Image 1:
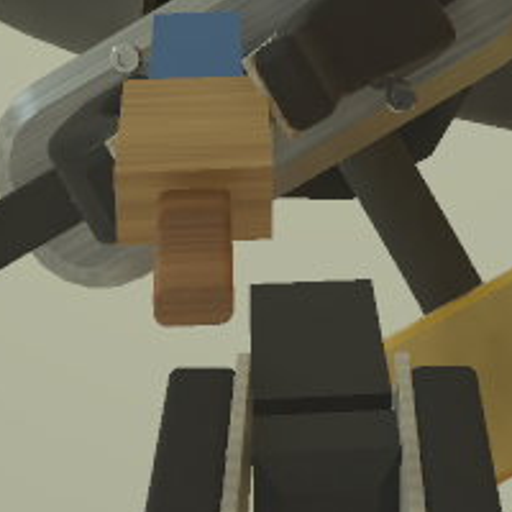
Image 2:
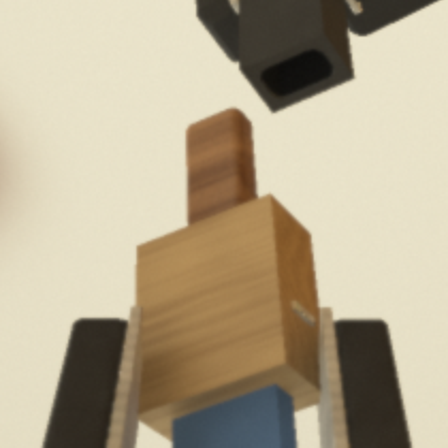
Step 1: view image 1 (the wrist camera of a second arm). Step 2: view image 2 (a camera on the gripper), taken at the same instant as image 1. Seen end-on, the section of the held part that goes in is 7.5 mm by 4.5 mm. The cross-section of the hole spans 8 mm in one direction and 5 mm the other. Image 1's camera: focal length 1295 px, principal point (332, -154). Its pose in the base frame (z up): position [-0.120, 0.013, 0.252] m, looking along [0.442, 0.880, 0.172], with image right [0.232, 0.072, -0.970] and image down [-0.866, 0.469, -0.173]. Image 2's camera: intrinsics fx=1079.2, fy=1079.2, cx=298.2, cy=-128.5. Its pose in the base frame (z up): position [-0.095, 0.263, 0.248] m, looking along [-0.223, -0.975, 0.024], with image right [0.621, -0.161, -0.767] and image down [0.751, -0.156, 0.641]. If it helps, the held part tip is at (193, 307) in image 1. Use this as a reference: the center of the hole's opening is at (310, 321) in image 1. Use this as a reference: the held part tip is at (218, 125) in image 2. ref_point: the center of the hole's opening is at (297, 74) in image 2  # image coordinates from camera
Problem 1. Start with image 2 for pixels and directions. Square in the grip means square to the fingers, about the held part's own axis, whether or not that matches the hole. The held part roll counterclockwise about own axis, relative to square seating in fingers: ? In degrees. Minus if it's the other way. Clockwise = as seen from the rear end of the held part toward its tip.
31
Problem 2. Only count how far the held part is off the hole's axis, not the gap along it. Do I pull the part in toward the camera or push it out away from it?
Pull it in toward the camera, 5 mm.
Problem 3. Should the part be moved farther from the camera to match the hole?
No
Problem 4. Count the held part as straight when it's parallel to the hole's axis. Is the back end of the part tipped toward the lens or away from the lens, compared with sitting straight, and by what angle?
Away from the lens, 7°
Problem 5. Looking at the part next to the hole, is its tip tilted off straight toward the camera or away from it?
Its tip is tilted off toward the camera.
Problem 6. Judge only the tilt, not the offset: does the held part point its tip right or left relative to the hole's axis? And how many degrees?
3 deg left
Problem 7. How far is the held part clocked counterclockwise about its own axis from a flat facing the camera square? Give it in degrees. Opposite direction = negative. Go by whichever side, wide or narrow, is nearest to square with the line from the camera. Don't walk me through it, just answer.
29
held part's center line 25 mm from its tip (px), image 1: (195, 150)
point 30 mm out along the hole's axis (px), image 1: (295, 164)
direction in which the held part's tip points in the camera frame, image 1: [0.09, 0.36, -0.93]
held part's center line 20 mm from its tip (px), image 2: (226, 283)
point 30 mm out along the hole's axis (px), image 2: (313, 295)
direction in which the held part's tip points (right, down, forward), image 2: [-0.10, -0.63, 0.77]
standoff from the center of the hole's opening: 3 mm
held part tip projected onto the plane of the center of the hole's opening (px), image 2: (219, 109)
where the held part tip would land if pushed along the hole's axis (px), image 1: (192, 324)
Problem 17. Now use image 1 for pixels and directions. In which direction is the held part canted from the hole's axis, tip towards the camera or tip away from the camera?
away
